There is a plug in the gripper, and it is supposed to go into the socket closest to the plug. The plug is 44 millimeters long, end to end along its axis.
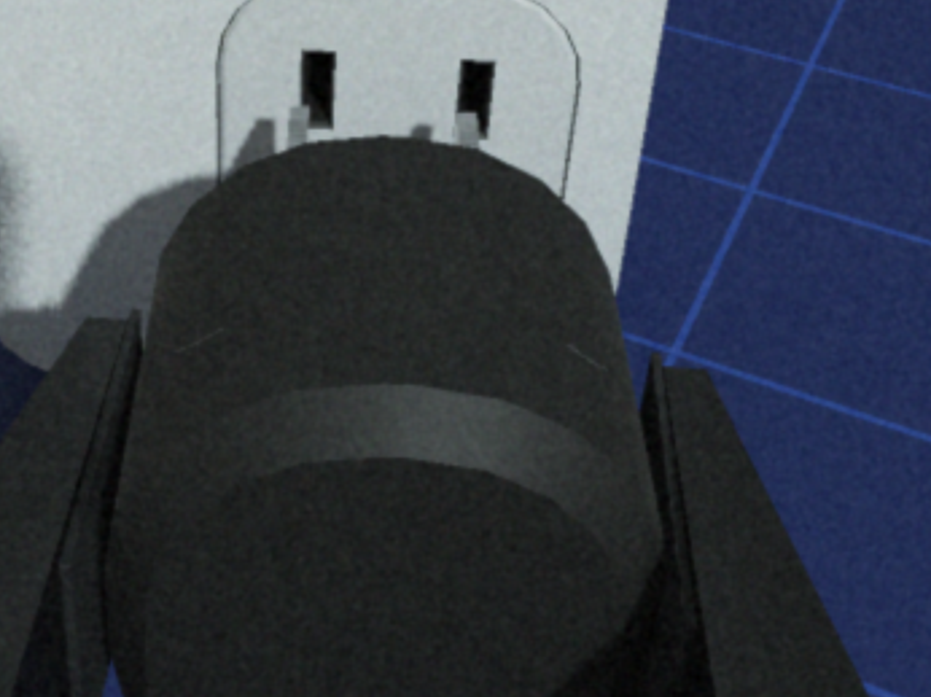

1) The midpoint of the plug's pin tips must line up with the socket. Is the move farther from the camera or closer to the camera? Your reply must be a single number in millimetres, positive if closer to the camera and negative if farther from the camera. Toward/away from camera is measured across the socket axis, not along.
0
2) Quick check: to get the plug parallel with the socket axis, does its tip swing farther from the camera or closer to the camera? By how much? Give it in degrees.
Closer, 0.5°
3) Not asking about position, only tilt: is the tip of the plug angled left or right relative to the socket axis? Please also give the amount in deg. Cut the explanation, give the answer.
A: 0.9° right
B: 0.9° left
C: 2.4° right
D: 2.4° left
D
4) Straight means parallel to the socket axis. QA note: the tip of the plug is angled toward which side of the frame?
Left
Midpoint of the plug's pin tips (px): [377, 194]
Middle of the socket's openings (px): [392, 146]
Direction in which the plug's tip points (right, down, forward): [0.04, -0.54, 0.84]
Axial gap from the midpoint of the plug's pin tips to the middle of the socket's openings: 7 mm
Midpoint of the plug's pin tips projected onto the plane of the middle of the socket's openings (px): [380, 145]
